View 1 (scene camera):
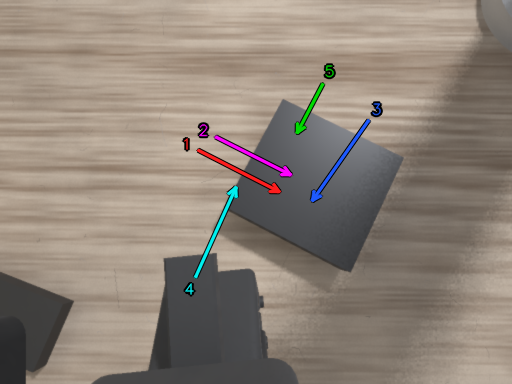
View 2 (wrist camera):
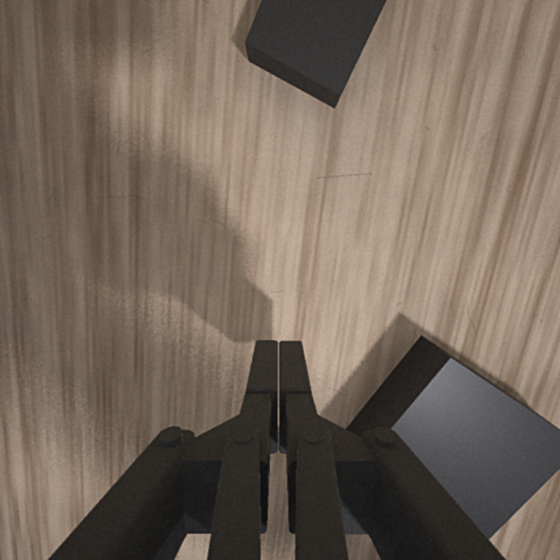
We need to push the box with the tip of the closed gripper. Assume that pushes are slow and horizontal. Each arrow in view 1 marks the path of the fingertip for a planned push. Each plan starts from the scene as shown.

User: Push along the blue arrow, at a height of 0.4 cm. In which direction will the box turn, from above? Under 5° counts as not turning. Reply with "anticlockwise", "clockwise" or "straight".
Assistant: clockwise

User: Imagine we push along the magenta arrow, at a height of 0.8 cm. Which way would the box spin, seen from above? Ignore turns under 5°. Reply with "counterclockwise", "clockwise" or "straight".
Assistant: straight

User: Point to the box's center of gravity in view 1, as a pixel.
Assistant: [312, 185]
